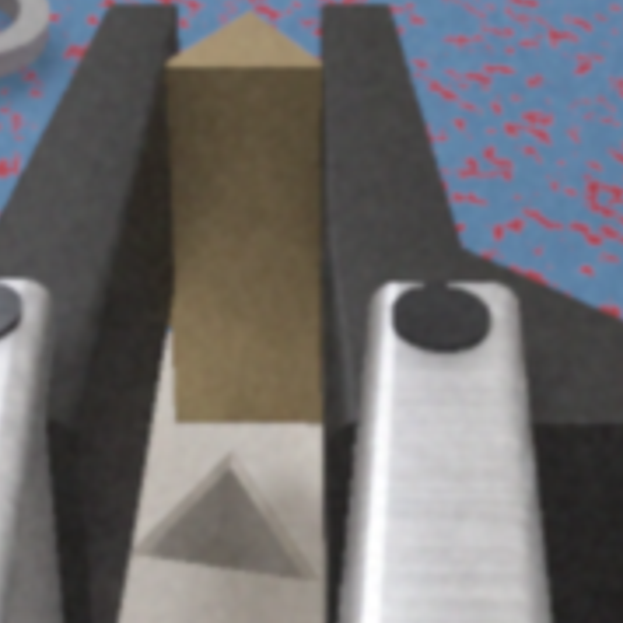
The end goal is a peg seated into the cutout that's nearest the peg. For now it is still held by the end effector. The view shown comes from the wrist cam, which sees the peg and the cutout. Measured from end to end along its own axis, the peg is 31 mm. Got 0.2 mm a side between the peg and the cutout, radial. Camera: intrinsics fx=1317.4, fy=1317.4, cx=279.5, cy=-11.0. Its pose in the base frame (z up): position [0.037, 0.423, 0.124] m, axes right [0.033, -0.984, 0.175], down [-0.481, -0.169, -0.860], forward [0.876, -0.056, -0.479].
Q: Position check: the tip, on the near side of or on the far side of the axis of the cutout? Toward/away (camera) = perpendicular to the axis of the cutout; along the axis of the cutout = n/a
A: Far side
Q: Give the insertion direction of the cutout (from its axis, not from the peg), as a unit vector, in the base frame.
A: [-0.12, 0.00, -0.99]
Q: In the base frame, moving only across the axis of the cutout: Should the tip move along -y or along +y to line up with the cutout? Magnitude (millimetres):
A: +y, 0.5 mm
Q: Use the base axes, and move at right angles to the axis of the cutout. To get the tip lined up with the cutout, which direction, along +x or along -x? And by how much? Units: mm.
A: -x, 6.9 mm
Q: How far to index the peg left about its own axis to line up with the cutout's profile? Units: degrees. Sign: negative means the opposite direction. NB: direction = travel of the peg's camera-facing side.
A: -1
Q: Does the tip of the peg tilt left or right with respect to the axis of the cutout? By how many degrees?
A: Right, 10 degrees
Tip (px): [251, 395]
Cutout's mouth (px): [227, 525]
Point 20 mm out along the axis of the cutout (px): [272, 318]
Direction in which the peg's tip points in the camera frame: [0.01, 0.93, 0.37]
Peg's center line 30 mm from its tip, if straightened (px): [320, 69]
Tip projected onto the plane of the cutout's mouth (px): [237, 463]
